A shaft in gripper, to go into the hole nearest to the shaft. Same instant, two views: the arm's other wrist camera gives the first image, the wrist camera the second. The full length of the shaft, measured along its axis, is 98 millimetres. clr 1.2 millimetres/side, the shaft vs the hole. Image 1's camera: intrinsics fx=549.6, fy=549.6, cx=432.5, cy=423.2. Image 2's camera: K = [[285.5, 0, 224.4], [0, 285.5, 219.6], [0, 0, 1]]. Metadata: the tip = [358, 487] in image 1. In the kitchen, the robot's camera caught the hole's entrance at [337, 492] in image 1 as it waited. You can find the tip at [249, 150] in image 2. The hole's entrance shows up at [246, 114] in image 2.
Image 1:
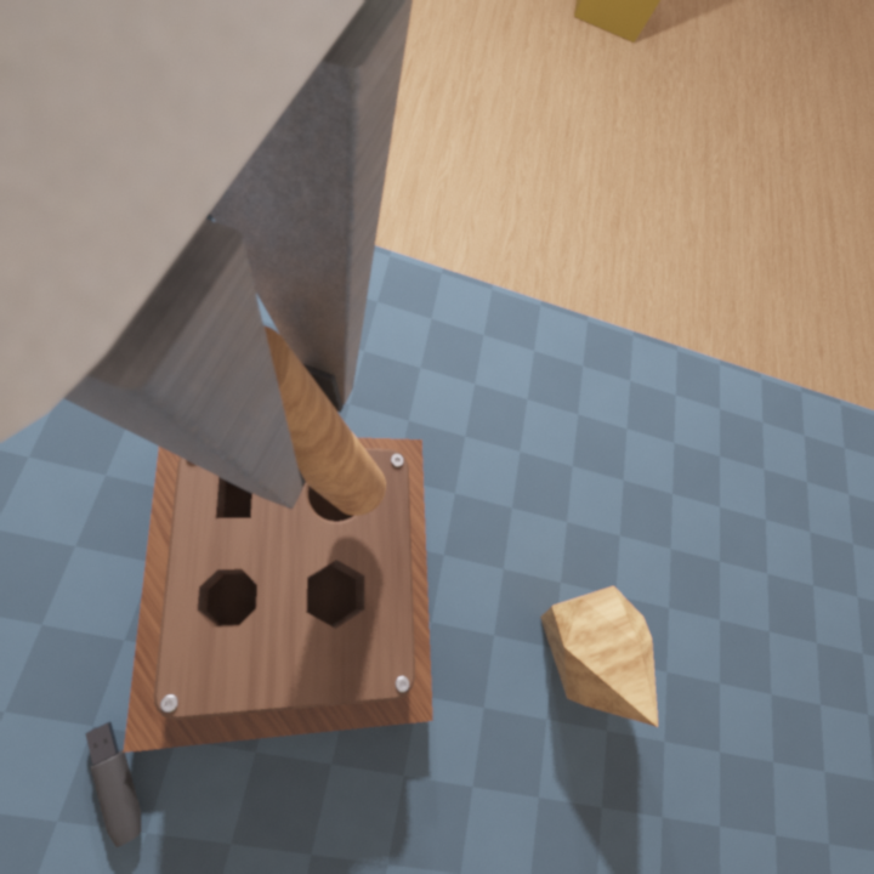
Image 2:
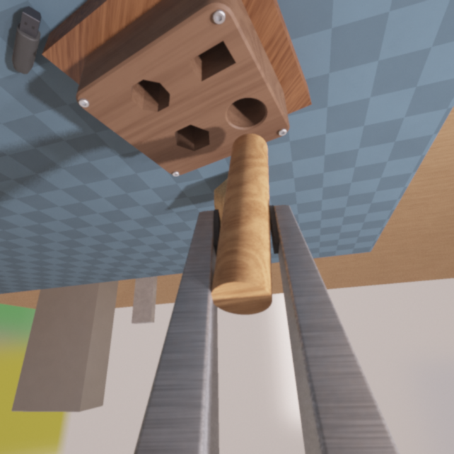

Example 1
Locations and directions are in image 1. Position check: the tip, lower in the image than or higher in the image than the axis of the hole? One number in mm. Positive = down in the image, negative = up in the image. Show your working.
Tip at [358, 487], hole at [337, 492]
Gap along the axis ≈ 21.2 mm
Pushed straight in, it lands at [351, 498]
Its miss has a component of 5.1 px down in the image
Scale that way ≈ 2.44 px/mm
Offset = 5.1 / 2.44 = 2.1 mm
Answer: +2.1
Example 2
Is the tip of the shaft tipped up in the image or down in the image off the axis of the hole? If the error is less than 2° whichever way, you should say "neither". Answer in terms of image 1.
down
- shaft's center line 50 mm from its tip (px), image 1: [315, 443]
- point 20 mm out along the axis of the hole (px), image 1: [342, 482]
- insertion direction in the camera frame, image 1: [-0.25, 0.31, 0.92]
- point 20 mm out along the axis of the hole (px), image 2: [248, 141]
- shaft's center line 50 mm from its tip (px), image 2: [246, 206]
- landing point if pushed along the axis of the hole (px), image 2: [247, 122]
